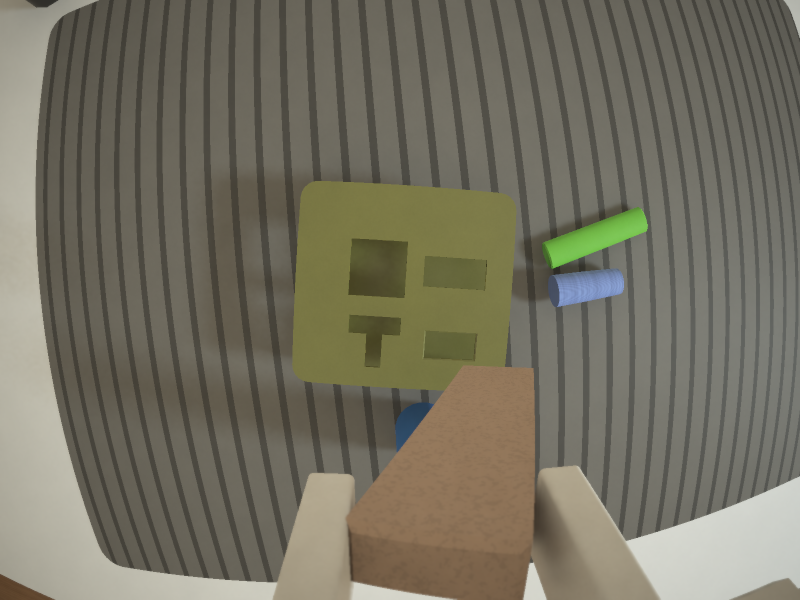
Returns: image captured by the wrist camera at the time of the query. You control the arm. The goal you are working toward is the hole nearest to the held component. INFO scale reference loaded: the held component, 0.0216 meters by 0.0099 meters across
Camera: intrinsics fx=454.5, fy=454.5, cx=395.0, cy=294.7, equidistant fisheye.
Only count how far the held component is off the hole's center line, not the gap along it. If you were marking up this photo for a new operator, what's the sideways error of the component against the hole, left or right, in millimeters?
Right, 4.5 mm
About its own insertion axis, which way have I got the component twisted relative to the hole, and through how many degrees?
Counterclockwise, through 4 degrees.
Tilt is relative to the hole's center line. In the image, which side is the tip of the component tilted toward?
Right
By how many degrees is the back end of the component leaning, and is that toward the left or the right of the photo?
17°, toward the left.
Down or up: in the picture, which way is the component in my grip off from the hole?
up
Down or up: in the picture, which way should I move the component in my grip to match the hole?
down
